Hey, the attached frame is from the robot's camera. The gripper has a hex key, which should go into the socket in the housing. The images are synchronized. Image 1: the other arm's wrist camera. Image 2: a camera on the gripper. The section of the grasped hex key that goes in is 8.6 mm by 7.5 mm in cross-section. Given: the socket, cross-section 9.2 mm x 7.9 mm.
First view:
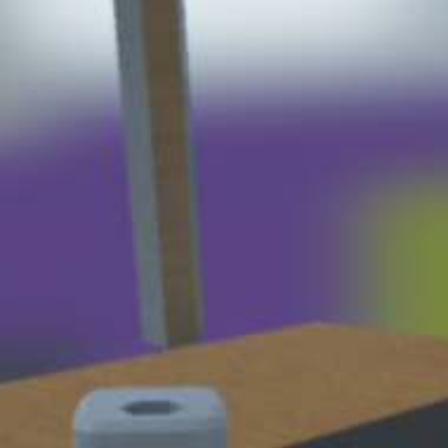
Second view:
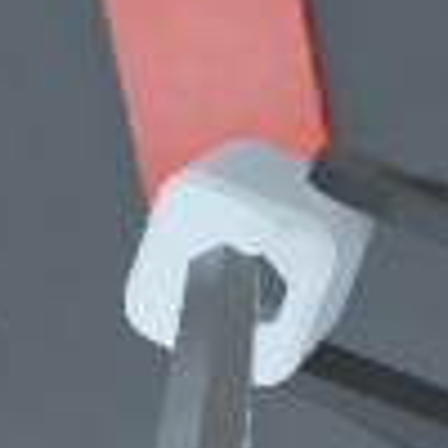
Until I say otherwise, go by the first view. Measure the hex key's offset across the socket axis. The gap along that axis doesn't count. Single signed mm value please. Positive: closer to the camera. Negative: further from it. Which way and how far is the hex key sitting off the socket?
-1.5
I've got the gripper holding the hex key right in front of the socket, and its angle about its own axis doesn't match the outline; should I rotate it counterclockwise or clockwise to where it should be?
Rotate it 18° clockwise.
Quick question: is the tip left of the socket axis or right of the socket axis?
Right
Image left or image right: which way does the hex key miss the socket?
Image right
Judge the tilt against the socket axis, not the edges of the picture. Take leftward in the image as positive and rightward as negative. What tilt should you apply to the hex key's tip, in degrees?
3°
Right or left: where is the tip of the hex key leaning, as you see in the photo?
right
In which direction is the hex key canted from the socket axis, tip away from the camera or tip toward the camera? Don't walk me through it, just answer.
Away
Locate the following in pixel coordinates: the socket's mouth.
(152, 408)
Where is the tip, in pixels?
(173, 338)
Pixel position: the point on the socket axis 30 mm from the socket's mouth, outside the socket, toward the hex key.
(144, 179)
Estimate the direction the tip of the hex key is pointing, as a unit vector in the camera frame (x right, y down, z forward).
[0.02, 0.85, 0.53]
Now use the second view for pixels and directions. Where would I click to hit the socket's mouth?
(250, 290)
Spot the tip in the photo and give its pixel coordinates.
(224, 278)
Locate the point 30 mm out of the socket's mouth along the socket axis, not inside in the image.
(170, 362)
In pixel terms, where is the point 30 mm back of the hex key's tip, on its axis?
(210, 393)
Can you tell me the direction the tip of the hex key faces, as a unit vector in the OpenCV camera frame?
[-0.02, -0.45, 0.89]
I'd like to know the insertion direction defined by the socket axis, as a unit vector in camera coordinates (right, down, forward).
[0.21, -0.32, 0.92]
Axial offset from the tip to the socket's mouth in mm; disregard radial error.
9.2 mm
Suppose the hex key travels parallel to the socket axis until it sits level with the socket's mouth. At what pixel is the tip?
(246, 259)
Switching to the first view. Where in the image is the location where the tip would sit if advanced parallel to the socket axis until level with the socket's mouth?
(175, 404)
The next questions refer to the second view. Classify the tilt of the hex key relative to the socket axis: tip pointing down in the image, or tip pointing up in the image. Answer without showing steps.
Up
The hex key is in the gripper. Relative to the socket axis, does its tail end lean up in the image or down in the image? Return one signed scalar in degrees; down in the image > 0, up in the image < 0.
7
